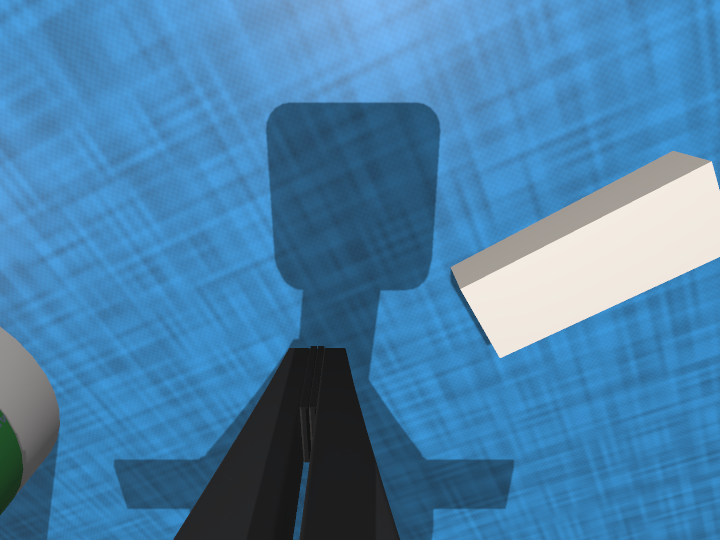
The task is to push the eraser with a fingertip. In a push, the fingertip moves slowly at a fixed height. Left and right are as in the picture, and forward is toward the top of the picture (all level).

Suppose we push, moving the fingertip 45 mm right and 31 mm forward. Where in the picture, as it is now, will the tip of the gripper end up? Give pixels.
(524, 252)

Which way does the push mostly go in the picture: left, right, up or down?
right

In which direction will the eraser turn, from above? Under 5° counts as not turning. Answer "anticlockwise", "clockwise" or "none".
clockwise

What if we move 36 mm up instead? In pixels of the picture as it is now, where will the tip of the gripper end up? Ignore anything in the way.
(300, 504)
